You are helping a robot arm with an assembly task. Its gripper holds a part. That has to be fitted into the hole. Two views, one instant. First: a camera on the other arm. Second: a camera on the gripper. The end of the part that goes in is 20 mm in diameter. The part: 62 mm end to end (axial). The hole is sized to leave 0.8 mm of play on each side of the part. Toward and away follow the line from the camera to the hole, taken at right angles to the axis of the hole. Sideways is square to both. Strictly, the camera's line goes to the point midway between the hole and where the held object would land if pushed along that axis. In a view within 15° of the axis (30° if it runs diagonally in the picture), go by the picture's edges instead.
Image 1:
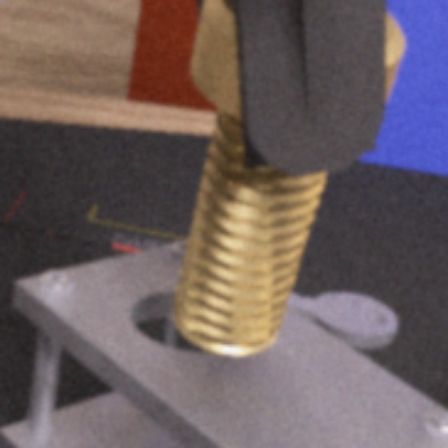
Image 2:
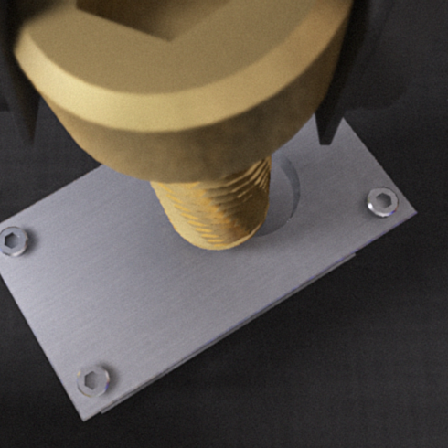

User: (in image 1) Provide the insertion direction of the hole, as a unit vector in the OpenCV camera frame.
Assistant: [-0.15, 0.89, 0.43]
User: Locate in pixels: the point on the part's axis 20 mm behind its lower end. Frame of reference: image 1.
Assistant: (248, 231)
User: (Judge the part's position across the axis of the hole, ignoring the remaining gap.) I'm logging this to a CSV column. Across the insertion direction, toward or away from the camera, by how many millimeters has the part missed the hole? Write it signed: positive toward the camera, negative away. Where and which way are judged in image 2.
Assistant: 7.2
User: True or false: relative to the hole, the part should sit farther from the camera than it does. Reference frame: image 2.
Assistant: True
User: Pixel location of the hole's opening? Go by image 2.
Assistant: (247, 187)
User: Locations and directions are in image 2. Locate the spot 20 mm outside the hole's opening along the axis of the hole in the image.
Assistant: (267, 142)
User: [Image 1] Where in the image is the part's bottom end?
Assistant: (225, 320)
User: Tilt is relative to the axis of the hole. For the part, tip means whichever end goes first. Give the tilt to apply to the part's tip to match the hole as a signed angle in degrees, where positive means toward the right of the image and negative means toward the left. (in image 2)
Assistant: -9°
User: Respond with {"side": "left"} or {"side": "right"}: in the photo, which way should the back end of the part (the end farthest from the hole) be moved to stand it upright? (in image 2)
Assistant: {"side": "right"}
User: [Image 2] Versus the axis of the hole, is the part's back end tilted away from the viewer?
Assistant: no
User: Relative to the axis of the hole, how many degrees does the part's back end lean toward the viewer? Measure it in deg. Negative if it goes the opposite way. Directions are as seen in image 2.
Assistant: 4
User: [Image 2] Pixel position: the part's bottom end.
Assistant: (217, 203)
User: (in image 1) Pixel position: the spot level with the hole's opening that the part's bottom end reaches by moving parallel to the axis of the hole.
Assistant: (220, 342)
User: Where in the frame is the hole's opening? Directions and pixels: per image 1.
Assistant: (187, 321)
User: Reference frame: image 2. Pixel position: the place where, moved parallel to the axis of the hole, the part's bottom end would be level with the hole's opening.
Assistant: (215, 210)
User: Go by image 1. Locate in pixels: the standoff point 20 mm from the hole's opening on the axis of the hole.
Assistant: (205, 223)
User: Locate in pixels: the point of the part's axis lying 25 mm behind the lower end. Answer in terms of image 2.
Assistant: (206, 146)
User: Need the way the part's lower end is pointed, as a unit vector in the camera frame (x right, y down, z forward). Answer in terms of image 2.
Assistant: [0.20, 0.21, 0.96]
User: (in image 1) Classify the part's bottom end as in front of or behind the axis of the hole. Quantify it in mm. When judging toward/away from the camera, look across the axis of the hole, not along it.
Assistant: 5.3 mm in front
